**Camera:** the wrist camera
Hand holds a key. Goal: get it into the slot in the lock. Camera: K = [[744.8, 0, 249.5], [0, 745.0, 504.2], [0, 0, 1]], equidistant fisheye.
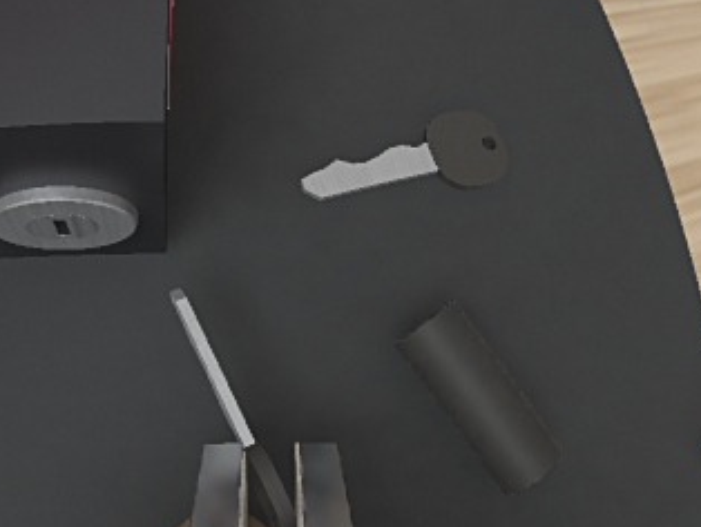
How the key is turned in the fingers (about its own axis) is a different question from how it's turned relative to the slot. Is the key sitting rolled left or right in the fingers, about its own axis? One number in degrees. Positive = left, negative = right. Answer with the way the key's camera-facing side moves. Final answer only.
-7
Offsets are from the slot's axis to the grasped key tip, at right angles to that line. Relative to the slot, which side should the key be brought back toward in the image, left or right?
Left
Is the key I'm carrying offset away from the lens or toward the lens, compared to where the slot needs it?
It's offset away from the lens.
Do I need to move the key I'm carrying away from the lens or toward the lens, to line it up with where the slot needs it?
I need to move it toward the lens.
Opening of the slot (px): (62, 227)
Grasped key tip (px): (174, 291)
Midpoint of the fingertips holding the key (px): (270, 471)
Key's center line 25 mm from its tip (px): (228, 404)
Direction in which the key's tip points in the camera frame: [-0.42, -0.90, -0.05]
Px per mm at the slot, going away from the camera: 1.7
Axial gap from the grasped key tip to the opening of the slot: 11.3 mm
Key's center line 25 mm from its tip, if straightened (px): (174, 416)
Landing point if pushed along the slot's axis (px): (175, 238)
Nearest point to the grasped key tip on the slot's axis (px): (59, 283)
